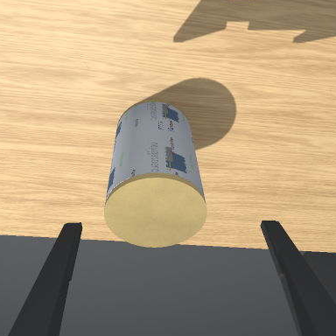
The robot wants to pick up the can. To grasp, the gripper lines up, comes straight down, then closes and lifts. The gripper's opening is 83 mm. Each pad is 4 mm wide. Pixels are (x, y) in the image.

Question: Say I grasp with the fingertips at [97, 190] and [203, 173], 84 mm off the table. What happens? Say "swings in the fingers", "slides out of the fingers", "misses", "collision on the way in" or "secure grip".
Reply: secure grip
